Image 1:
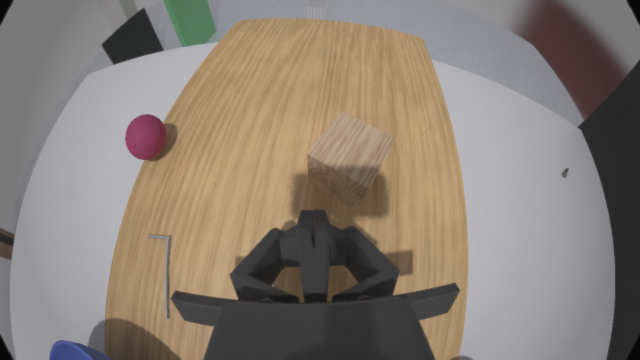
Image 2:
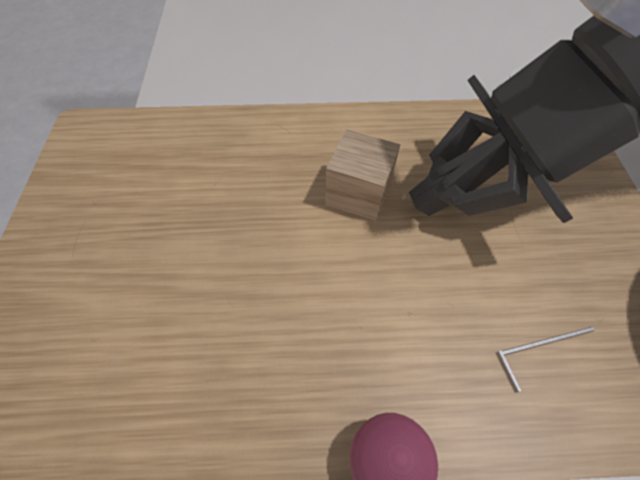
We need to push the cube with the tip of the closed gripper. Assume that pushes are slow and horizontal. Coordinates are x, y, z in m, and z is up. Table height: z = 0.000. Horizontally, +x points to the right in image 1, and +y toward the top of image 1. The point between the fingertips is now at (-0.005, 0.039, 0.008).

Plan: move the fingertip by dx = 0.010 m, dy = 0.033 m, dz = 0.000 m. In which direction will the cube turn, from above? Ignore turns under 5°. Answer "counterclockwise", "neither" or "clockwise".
clockwise

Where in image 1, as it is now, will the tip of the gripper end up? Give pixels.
(327, 178)
